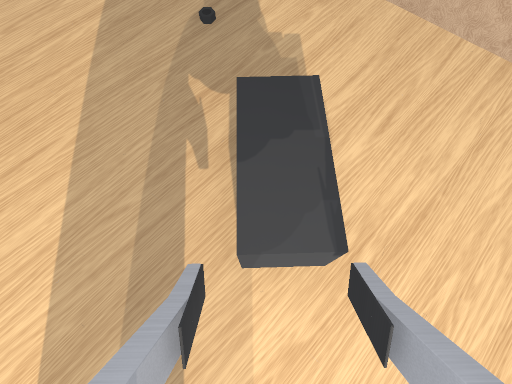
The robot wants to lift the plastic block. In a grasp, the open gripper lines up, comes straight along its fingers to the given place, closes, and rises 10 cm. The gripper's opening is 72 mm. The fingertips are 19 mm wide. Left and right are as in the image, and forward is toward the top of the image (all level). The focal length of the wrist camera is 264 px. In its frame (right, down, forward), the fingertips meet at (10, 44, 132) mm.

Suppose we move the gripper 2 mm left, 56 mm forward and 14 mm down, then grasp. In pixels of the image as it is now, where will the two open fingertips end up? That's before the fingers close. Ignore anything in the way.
(212, 189) and (326, 188)

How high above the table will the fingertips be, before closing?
45 mm

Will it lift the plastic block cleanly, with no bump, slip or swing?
No

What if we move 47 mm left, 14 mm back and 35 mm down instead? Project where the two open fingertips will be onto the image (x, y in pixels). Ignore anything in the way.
(134, 310) and (254, 309)

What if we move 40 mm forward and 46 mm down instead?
(220, 228) and (320, 227)

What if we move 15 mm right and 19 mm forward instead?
(236, 243) and (373, 242)

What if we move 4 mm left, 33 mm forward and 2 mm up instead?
(200, 215) and (333, 215)

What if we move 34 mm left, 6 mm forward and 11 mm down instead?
(146, 270) and (278, 269)
